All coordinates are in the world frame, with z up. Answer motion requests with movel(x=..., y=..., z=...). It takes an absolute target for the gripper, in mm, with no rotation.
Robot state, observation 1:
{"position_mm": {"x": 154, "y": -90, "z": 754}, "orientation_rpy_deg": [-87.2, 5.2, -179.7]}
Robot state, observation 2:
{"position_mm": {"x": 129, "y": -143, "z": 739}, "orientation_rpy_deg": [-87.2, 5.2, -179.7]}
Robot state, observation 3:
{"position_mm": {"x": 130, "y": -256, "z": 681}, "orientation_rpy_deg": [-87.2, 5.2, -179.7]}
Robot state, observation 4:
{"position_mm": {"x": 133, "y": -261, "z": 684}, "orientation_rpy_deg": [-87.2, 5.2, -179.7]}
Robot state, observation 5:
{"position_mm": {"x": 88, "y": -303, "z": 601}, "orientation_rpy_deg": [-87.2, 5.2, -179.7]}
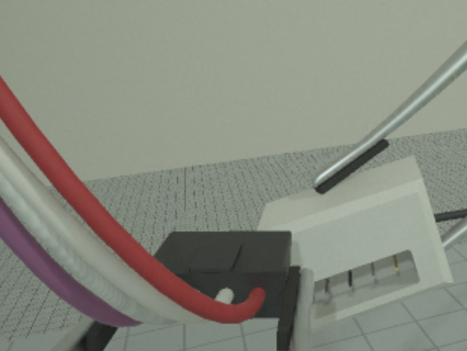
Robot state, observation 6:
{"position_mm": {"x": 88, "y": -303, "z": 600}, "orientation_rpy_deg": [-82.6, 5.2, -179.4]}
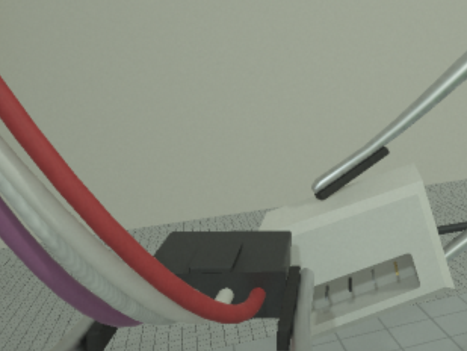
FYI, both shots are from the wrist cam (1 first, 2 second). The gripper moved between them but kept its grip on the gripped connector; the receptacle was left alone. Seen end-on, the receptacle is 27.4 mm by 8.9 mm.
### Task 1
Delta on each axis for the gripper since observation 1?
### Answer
{"x": -66, "y": -213, "z": -154}
